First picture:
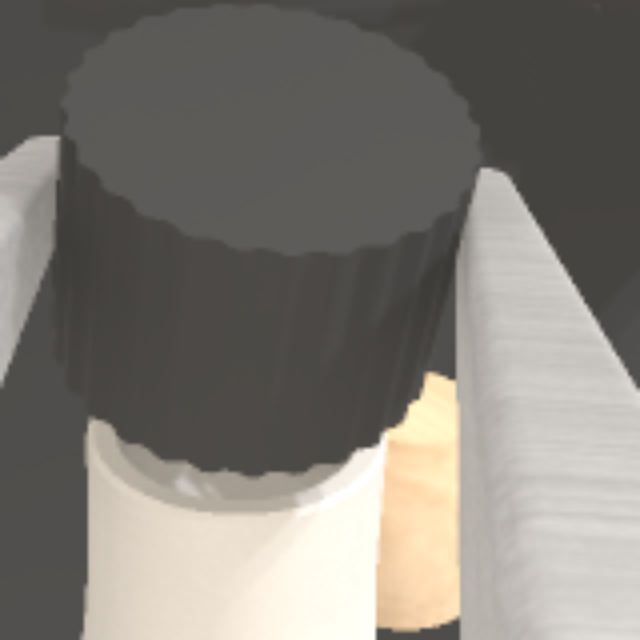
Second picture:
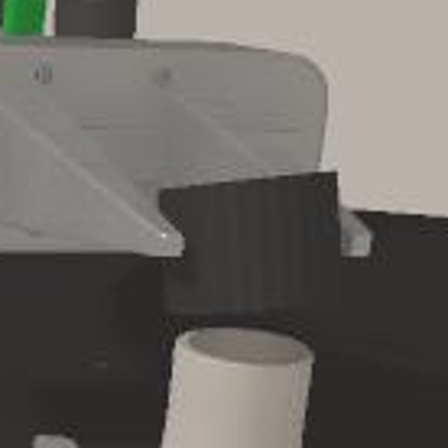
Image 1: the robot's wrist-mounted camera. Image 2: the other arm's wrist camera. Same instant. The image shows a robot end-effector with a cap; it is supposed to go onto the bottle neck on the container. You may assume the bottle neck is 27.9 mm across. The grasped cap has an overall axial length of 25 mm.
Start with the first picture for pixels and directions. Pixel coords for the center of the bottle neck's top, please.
x=238, y=426
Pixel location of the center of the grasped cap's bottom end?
x=243, y=331
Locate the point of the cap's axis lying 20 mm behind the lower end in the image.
x=269, y=160
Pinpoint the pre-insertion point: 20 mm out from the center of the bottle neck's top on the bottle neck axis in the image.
x=245, y=235
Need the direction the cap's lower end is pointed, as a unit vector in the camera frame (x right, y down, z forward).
[-0.17, 0.79, 0.60]
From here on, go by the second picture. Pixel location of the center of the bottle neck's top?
x=244, y=345
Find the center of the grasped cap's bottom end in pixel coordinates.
x=253, y=304
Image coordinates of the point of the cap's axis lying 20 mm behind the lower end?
x=247, y=203
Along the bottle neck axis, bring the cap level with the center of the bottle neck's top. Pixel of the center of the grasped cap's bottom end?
x=247, y=348
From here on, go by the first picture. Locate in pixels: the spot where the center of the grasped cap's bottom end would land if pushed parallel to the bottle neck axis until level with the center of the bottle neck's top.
x=240, y=416
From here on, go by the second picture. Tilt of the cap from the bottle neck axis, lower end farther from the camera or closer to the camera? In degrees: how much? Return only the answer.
closer, 9°
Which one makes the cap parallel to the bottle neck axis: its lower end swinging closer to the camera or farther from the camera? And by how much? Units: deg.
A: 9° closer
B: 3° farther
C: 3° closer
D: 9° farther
D
